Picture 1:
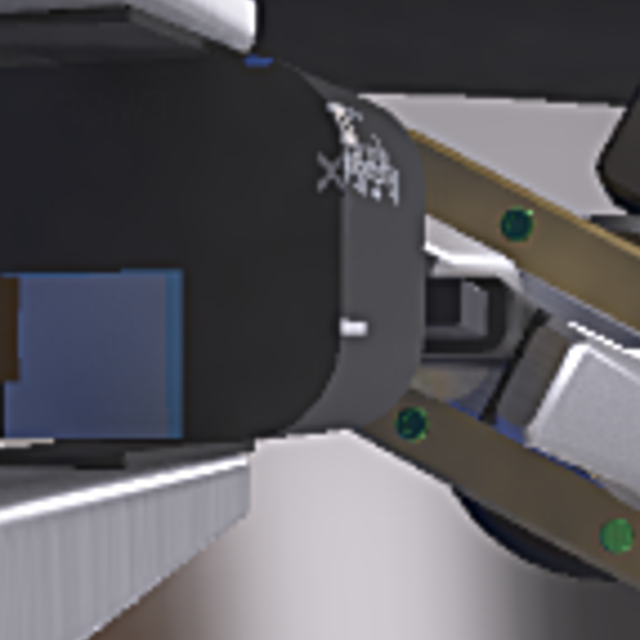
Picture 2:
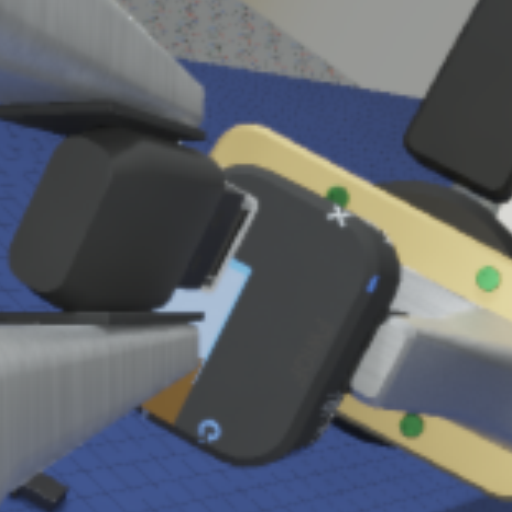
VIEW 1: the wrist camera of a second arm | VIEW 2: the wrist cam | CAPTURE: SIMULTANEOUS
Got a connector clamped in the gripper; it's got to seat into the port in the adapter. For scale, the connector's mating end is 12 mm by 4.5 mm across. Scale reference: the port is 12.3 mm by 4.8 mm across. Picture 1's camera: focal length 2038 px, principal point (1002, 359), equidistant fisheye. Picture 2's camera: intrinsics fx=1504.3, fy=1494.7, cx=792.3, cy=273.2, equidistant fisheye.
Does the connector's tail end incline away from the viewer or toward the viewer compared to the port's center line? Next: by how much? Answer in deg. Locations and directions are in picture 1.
Away, 3°

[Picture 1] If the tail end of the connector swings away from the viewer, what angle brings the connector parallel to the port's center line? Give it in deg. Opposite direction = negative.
-3

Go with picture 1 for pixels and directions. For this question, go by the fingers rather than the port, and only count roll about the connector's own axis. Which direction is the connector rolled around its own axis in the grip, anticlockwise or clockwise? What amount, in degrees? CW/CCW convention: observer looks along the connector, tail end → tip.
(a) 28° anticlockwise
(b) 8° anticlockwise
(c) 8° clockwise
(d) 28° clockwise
d

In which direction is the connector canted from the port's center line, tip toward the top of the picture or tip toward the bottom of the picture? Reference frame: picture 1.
Up

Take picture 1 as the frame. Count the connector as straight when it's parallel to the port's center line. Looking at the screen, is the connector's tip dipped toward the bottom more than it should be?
No
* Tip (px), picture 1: (399, 302)
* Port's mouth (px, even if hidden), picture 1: (300, 358)
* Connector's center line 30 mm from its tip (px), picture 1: (463, 330)
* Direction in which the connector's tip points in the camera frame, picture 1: [0.07, -0.07, -1.00]
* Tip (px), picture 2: (207, 234)
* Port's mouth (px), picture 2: (216, 238)
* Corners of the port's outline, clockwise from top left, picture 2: (222, 186), (254, 204), (210, 289), (178, 271)
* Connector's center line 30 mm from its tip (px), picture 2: (97, 219)
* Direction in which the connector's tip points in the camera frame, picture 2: [-0.03, 0.02, 1.00]
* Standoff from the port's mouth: 23 mm
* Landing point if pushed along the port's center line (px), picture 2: (255, 246)
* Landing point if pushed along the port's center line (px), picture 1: (318, 294)
